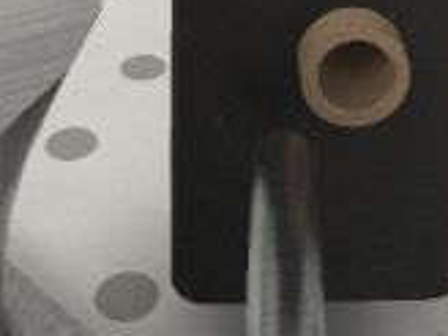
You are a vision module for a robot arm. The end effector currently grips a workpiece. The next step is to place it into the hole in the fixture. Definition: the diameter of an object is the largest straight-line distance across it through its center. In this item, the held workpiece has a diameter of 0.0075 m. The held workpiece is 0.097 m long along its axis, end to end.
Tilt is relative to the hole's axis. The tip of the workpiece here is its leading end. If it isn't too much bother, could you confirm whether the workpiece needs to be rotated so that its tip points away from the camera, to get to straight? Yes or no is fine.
No
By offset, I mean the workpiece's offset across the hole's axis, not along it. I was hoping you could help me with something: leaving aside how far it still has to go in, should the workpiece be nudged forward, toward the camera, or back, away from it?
forward
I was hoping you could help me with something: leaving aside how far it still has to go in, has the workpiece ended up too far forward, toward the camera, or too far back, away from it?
back
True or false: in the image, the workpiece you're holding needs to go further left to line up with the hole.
False
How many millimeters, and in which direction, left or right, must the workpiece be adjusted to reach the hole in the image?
10 mm, right
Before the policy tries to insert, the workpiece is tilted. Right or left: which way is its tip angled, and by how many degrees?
Right, 4 degrees
